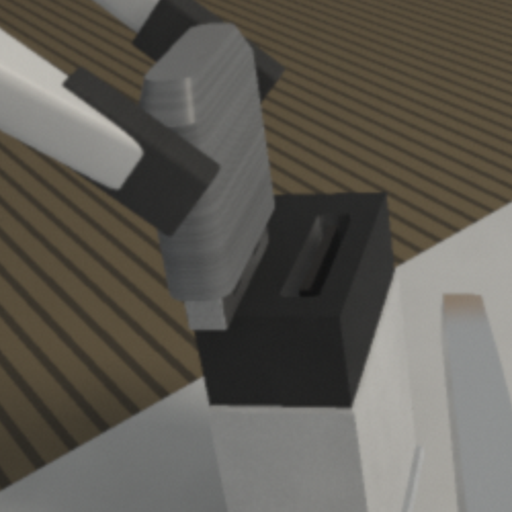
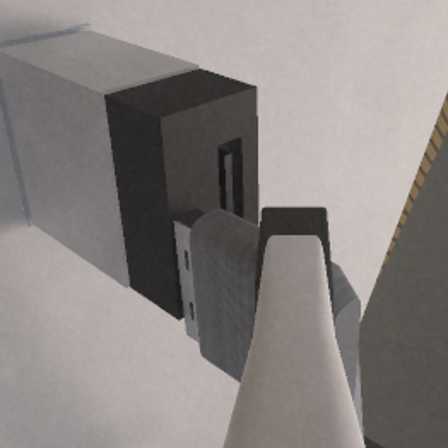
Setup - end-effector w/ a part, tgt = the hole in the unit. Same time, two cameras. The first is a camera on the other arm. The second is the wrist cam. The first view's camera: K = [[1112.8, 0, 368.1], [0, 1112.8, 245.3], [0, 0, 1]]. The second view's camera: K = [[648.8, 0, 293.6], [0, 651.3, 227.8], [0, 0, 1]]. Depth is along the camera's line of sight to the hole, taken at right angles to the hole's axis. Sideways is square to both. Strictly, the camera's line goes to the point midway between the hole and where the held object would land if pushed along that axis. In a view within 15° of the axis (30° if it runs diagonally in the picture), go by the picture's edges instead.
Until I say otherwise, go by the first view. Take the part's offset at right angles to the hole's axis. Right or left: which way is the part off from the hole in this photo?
It's off to the left.
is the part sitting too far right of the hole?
no
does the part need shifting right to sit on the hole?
yes
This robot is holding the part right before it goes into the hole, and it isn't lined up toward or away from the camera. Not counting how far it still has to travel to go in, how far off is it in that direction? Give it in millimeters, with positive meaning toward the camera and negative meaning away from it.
+7.3 mm
